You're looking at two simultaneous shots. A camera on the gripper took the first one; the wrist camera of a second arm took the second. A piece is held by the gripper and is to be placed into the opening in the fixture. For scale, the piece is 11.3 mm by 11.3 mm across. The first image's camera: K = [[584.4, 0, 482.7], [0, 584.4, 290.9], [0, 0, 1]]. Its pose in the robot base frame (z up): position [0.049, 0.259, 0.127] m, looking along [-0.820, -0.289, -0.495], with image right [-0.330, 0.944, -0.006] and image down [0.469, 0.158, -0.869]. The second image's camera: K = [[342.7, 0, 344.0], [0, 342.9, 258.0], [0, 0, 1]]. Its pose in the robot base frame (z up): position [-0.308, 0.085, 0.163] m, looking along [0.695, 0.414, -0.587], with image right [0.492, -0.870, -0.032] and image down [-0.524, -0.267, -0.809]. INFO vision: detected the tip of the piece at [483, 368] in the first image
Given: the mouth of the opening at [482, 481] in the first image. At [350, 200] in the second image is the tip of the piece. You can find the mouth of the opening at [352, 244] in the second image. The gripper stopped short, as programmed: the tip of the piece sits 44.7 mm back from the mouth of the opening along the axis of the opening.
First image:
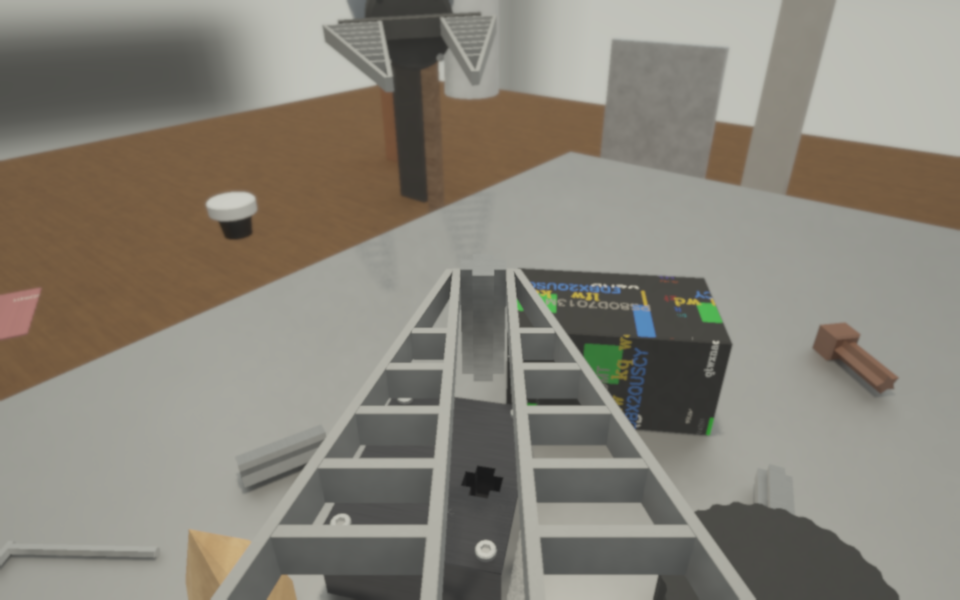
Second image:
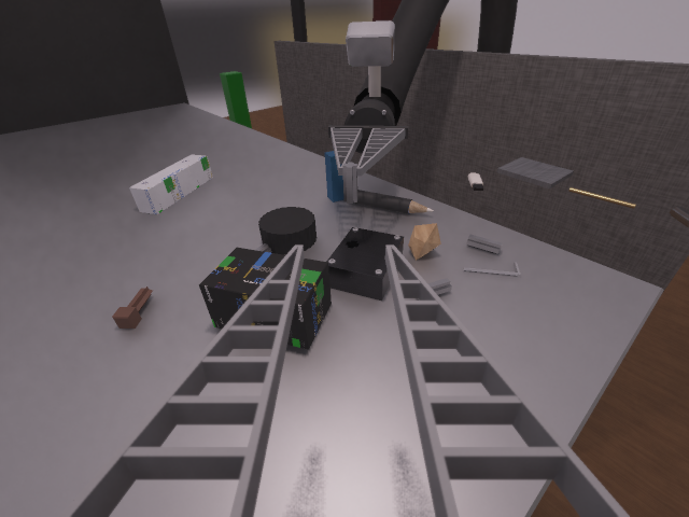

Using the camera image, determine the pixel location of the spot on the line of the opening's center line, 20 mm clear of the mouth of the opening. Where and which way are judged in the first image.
[481, 433]
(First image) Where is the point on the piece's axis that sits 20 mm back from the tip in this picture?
[483, 306]
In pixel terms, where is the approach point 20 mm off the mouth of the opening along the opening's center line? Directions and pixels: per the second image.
[351, 226]
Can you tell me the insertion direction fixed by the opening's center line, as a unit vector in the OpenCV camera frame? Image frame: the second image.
[0.03, 0.81, 0.59]
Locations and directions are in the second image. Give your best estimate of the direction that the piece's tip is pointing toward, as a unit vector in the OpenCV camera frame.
[0.04, 0.82, 0.58]
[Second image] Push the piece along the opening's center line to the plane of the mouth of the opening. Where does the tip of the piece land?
[351, 243]
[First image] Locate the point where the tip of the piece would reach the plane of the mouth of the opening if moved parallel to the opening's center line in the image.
[484, 483]
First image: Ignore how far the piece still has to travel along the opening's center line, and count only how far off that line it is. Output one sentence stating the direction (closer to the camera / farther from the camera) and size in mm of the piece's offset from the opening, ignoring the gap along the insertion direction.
The piece is 1 mm closer to the camera.
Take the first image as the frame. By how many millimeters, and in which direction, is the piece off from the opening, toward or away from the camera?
1 mm toward the camera
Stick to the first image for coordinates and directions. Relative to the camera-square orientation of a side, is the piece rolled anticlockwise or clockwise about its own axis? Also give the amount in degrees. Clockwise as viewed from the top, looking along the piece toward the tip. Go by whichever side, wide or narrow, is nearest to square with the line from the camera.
0 deg
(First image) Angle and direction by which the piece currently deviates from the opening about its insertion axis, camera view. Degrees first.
12° counterclockwise
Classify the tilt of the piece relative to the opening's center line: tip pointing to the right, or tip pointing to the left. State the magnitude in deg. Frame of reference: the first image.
0 deg
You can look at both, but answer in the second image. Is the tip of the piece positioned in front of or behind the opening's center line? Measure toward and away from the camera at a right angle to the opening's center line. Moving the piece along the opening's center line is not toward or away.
behind
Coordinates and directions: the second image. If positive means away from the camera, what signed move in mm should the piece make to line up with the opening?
-1 mm
